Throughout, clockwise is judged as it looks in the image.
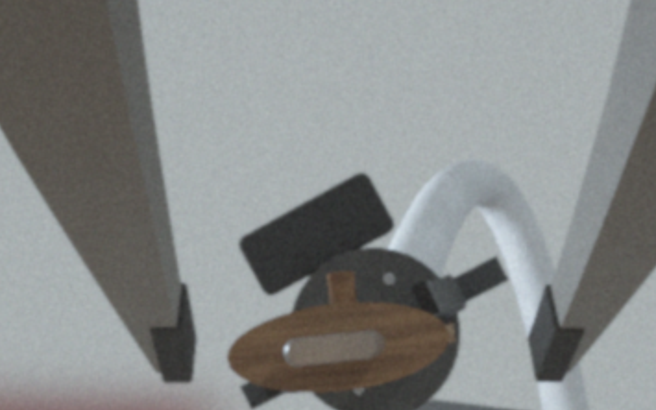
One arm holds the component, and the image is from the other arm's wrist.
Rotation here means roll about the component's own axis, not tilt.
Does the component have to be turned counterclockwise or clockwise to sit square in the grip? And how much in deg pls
counterclockwise, 20°
